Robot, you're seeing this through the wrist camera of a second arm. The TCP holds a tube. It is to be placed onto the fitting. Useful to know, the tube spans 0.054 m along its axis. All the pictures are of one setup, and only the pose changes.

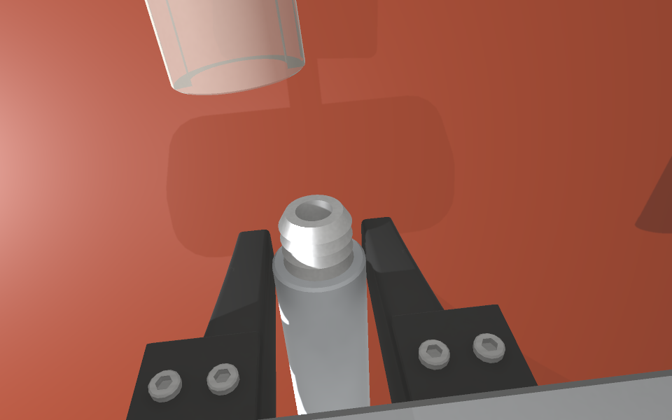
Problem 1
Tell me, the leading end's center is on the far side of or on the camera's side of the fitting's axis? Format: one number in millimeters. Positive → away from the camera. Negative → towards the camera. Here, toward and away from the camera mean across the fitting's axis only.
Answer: -4
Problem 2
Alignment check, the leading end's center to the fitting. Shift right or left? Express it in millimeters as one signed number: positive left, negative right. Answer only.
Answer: -10
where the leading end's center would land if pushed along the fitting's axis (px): (266,227)

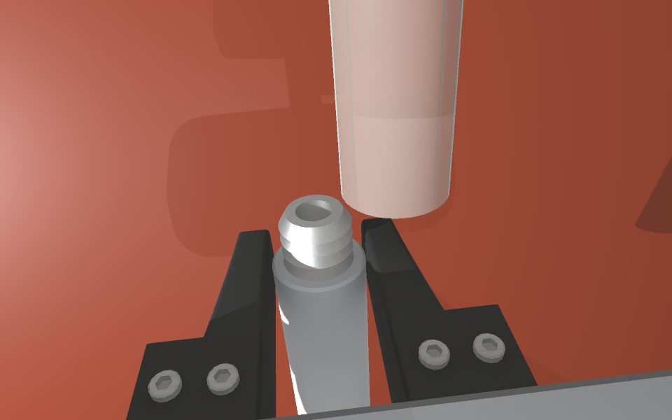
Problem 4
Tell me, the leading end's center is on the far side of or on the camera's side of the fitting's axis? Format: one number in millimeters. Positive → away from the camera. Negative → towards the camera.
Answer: 0
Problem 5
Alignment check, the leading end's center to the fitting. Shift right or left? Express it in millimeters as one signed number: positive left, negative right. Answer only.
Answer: 16
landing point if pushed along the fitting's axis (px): (394,205)

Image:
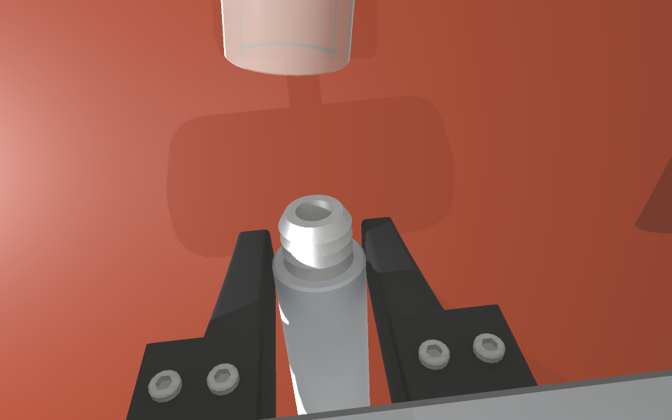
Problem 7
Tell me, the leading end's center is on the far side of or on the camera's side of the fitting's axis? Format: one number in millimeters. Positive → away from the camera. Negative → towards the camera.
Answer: 2
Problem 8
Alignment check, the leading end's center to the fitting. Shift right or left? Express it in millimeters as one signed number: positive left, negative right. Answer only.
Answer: -2
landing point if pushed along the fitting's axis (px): (304,204)

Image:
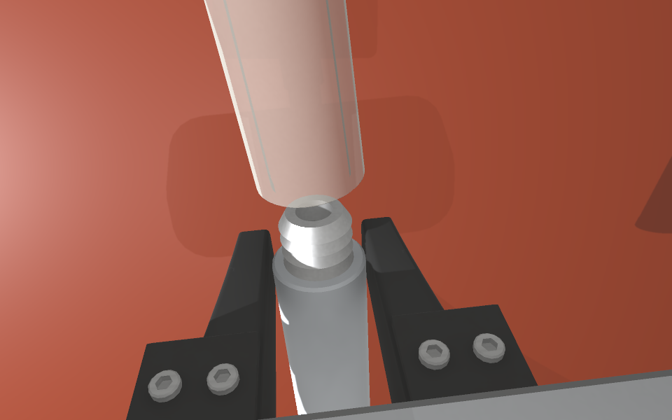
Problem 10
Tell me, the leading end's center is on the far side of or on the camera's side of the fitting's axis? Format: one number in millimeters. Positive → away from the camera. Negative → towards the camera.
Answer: 0
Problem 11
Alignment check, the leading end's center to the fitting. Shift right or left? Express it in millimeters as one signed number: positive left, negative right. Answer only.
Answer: 0
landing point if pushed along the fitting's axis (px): (313,209)

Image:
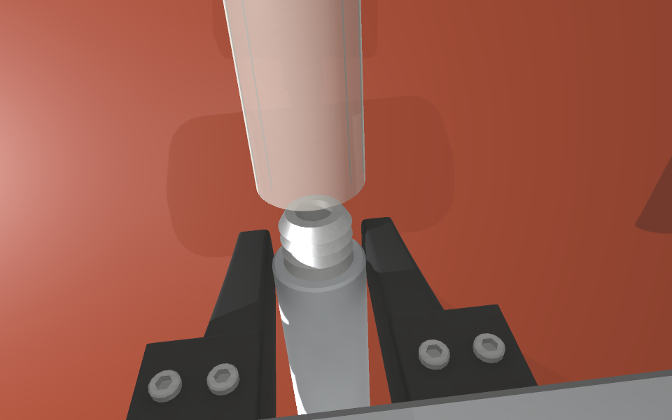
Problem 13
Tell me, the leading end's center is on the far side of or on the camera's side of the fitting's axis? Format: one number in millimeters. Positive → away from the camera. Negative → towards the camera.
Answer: 0
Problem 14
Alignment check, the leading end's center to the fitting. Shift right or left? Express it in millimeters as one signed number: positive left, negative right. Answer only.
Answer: 0
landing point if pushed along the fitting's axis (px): (313,210)

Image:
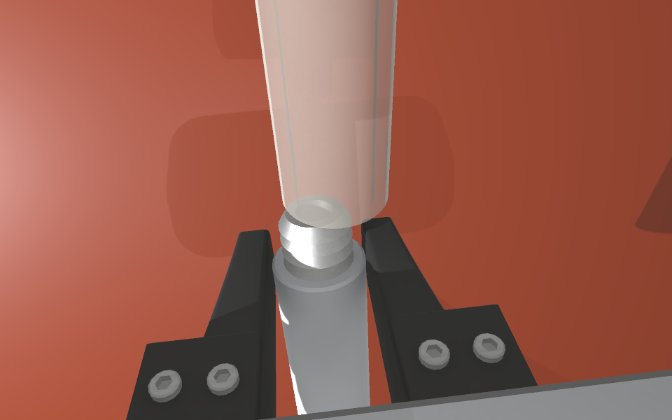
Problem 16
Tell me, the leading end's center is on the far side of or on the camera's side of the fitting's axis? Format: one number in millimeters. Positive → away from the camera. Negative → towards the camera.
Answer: 1
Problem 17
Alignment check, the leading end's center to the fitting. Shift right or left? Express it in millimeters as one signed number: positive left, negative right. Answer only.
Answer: 4
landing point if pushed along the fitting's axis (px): (335,207)
